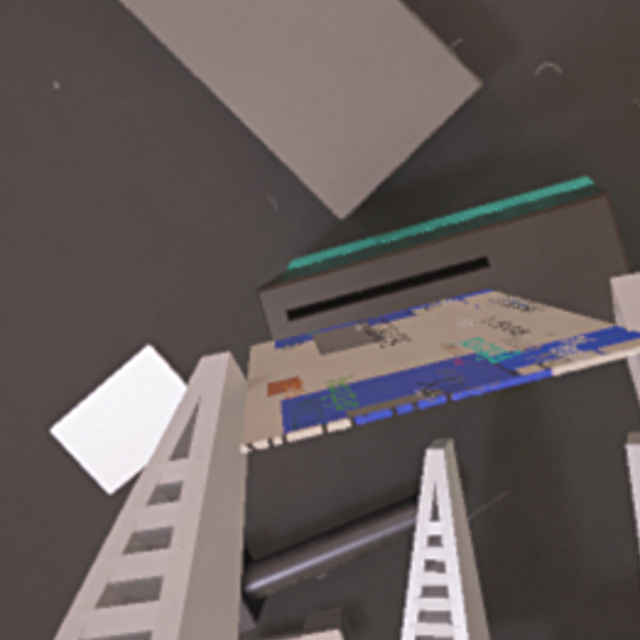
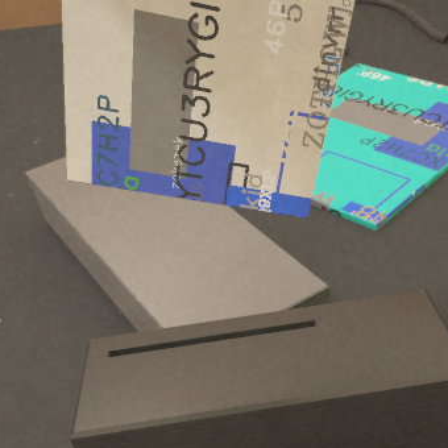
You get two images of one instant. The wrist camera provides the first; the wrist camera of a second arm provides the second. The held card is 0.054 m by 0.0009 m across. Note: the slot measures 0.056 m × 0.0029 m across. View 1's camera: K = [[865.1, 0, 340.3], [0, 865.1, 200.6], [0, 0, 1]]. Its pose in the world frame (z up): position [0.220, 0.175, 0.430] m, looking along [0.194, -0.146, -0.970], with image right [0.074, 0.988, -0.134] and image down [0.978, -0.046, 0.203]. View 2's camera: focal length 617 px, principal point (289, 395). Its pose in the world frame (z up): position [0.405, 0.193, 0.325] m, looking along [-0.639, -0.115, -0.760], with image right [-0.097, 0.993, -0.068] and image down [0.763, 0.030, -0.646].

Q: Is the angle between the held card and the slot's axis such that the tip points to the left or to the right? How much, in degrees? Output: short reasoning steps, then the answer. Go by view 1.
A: Tip at (371, 319)
50 mm back along its center line: (409, 352)
If it were straight, that would be at (329, 382)
The difference has a component of 79.1 px to the right
At about 6.07 px/mm, that's 79.1 / 6.07 = 13.0 mm
Its back end leans asin(13.0 / 50) = 15° that way, so its tip points to the left
Answer: 15° left
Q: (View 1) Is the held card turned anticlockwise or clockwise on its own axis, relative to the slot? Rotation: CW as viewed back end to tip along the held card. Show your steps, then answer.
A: Across its tip, its midline runs from (257, 346) to (482, 292)
Matched to the slot, that would run from (259, 354) to (480, 285)
So it's rolled about 4° clockwise
Answer: clockwise
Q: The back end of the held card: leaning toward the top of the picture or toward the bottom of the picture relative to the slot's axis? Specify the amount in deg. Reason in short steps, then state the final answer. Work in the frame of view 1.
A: Tip at (371, 319)
50 mm back along its center line: (409, 352)
If it were straight, that would be at (329, 382)
The difference has a component of 30.7 px toward the top of the picture
At about 6.02 px/mm, that's 30.7 / 6.02 = 5.1 mm
Its back end leans asin(5.1 / 50) = 6° that way, so its tip points toward the bottom of the picture
Answer: 6° up
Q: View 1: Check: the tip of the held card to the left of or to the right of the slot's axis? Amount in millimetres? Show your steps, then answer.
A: Tip at (371, 319), slot at (385, 289)
Gap along the axis ≈ 39.0 mm
Pushed straight in, it lands at (392, 289)
Its miss has a component of 6.8 px to the right
Scale that way ≈ 3.75 px/mm
Offset = 6.8 / 3.75 = 1.8 mm
Answer: 1.8 mm right
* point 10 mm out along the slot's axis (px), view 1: (380, 296)
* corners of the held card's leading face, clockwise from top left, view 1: (257, 344), (482, 290), (483, 294), (258, 348)
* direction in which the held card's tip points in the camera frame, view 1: [-0.09, 0.03, 1.00]
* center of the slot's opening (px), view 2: (212, 337)
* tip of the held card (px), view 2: (191, 199)
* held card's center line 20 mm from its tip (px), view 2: (200, 106)
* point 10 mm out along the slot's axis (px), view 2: (206, 306)
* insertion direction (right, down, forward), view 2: [0.09, 0.74, 0.66]
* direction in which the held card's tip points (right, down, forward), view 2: [-0.19, 0.77, 0.61]
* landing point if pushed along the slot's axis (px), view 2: (219, 337)
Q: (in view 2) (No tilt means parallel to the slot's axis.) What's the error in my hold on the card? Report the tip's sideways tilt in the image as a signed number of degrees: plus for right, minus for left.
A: -16°
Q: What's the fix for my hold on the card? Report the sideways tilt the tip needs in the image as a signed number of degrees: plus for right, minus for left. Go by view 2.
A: 16°
